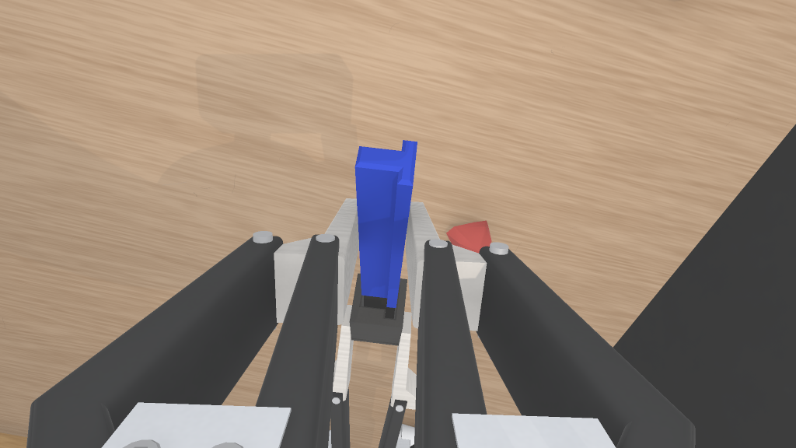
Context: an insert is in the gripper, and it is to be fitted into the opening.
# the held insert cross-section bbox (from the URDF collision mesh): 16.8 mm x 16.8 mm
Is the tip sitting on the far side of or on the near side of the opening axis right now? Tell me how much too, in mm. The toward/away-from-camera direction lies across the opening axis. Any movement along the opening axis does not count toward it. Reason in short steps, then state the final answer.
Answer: Tip at [380, 290], opening at [379, 299]
Gap along the axis ≈ 11.9 mm
Pushed straight in, it lands at [379, 299]
Its miss has a component of 0.0 px to the near side
Scale that way ≈ 1.87 px/mm
Offset = 0.0 / 1.87 = 0.0 mm
Answer: 0.0 mm
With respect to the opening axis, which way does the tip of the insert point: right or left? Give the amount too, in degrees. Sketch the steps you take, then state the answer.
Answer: Tip at [380, 290]
50 mm back along its center line: [382, 236]
If it were straight, that would be at [384, 237]
The difference has a component of 1.4 px left
At about 2.66 px/mm, that's 1.4 / 2.66 = 0.5 mm
Its tail end leans asin(0.5 / 50) = 1° that way, so its tip points right
Answer: 1° right
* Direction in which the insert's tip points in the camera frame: [-0.05, 0.54, 0.84]
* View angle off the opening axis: 22°
